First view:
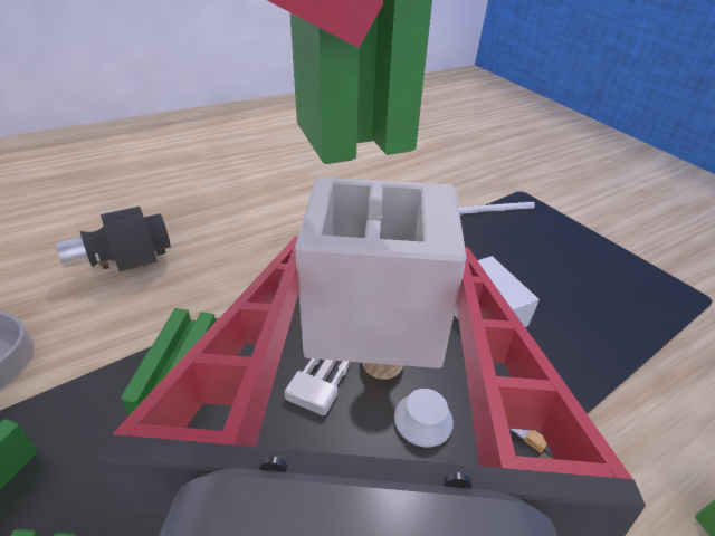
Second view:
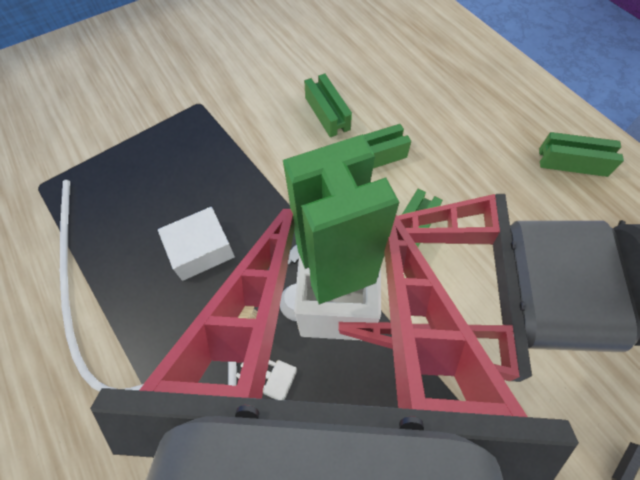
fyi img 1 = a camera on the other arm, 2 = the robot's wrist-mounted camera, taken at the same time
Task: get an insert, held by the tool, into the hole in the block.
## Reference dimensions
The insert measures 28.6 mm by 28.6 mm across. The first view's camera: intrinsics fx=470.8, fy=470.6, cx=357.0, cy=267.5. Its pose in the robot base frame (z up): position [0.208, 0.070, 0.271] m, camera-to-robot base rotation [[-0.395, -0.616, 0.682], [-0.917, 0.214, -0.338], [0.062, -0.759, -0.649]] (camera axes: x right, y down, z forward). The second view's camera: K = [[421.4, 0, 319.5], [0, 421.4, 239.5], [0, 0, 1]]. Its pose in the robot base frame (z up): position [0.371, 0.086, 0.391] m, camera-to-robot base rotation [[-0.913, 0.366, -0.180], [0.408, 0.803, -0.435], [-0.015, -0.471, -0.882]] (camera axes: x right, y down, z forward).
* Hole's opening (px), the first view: (374, 208)
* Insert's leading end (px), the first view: (353, 139)
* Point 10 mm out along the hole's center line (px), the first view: (376, 183)
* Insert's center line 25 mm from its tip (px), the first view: (355, 53)
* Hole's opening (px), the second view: (336, 272)
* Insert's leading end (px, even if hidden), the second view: (336, 268)
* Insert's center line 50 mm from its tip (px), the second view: (338, 217)
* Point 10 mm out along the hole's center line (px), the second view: (336, 265)
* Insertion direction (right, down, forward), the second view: [0.02, 0.44, 0.90]
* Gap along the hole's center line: 25.1 mm
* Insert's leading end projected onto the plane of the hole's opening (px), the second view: (335, 285)
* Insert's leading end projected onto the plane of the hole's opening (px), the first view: (352, 207)

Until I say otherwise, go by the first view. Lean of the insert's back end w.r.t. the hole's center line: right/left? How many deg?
Left, 0.1°

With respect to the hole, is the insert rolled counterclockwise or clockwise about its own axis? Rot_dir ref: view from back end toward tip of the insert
Counterclockwise

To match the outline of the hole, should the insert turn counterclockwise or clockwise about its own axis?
Clockwise

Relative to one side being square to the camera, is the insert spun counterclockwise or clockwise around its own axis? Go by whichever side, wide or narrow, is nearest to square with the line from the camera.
Counterclockwise

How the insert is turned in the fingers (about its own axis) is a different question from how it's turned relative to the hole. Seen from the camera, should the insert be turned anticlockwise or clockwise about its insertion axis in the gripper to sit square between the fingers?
Clockwise

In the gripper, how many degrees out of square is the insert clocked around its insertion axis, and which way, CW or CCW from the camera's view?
24.6° CCW

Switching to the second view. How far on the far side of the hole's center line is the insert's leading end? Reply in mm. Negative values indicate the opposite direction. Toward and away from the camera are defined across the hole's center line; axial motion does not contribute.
-7.6
